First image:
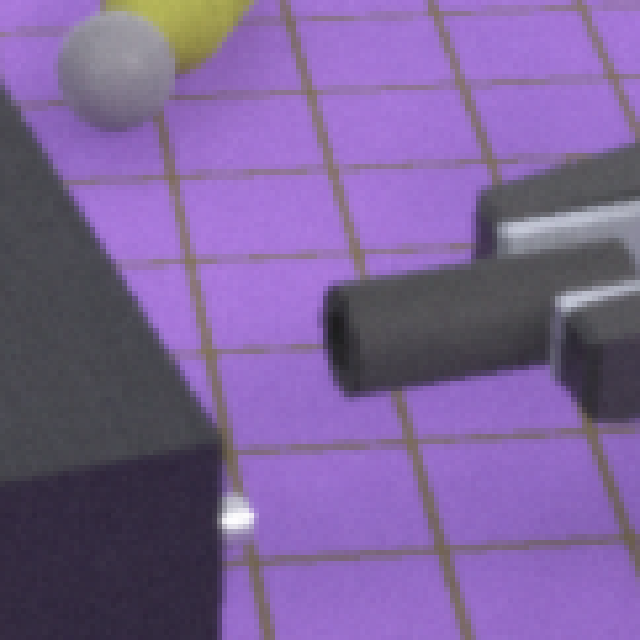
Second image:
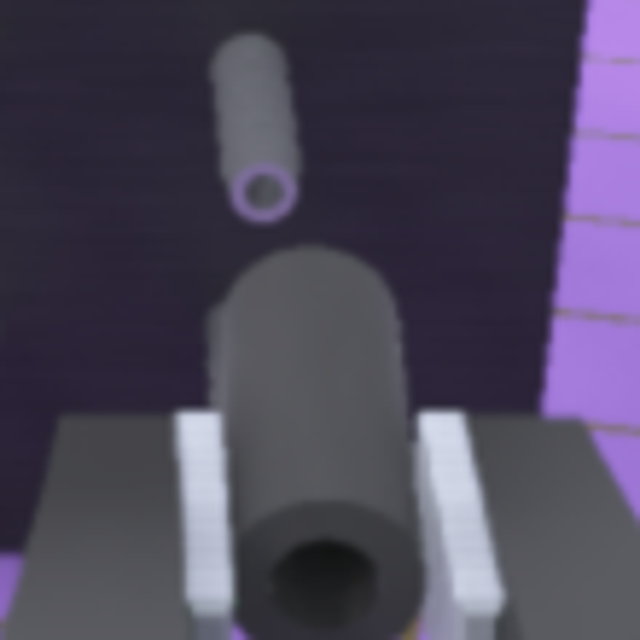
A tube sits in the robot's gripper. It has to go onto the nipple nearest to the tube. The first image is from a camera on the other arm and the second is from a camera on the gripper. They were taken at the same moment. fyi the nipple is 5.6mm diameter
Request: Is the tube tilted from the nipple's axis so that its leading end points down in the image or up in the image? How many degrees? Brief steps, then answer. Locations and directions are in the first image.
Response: Leading end at [338, 341]
20 mm back along its center line: [535, 309]
If it were straight, that would be at [532, 305]
The difference has a component of 3.8 px down in the image
At about 10.46 px/mm, that's 3.8 / 10.46 = 0.4 mm
Its tail end leans asin(0.4 / 20) = 1° that way, so its leading end points up in the image
Final answer: up, 1°
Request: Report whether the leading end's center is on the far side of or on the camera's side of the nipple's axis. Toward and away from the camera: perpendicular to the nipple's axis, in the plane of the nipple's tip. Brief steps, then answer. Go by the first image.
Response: The first image: leading end at [338, 341], nipple at [162, 385]
The second image: leading end at [308, 323], nipple at [263, 192]
Let g be the gap along the axis, d the offset away from the first image's camera, and s the offset downward in the first image
s ≈ -1.0 mm
In the first image it looks 17.1 mm out along the axis: 0.96 g - 0.26 d = 17.1
In the second image it looks 1.8 mm across the axis (right is positive): 0.73 d - 0.68 s = 1.8
Solving: g = 18.2 mm, d = 1.5 mm
Final answer: far side
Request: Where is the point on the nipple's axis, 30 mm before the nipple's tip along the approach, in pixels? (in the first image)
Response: [461, 329]
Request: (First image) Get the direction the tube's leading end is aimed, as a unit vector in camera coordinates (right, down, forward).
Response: [-0.95, 0.18, -0.24]
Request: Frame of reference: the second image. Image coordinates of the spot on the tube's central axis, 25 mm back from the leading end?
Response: [321, 544]
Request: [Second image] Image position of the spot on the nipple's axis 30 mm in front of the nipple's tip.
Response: [290, 420]
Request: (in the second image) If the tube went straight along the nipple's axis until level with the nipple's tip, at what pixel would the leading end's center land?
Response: [290, 193]
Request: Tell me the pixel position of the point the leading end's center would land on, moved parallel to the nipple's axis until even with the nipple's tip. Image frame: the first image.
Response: [156, 375]
